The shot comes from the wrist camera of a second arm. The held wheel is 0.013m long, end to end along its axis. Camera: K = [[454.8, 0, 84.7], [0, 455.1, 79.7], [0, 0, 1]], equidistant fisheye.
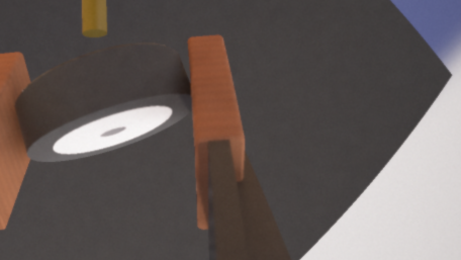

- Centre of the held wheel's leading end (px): (97, 84)
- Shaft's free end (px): (94, 33)
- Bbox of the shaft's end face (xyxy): [82, 29, 107, 37]
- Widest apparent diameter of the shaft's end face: 25 px
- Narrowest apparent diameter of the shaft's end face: 8 px
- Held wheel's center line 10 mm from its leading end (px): (109, 119)
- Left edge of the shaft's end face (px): (82, 33)
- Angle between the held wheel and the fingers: 43 degrees
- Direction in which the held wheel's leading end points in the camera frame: [-0.28, -0.89, 0.35]
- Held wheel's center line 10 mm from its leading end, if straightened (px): (98, 122)
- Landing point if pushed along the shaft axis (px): (97, 44)
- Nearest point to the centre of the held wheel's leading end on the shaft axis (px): (95, 76)
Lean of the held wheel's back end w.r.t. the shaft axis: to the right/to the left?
Right
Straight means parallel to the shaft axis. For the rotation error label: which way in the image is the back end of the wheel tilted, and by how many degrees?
Right, 16°
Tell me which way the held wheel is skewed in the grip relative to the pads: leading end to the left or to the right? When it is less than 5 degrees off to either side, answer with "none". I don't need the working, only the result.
Left
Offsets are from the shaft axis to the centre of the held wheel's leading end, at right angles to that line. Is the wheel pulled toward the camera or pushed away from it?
pushed
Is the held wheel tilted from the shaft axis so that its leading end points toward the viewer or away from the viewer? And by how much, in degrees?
7 degrees away
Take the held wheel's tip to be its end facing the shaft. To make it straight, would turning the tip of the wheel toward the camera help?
Yes
